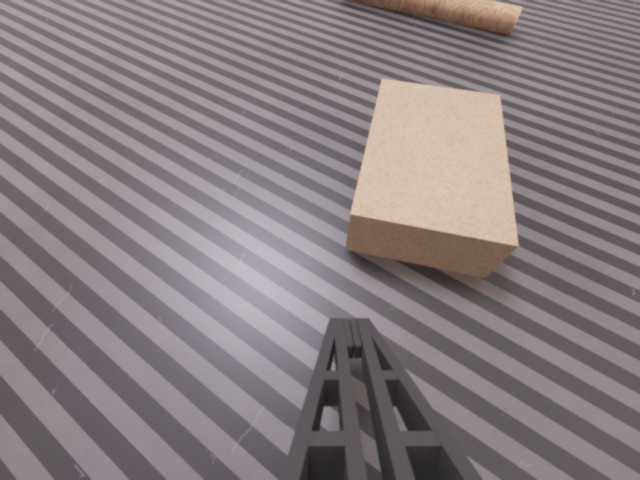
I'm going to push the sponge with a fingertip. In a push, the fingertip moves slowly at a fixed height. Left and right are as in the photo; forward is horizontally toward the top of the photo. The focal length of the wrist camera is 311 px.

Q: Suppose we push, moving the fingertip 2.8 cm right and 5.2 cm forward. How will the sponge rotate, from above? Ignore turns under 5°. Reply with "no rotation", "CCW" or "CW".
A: no rotation

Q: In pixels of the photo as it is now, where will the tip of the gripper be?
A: (410, 199)

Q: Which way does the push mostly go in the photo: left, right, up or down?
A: up
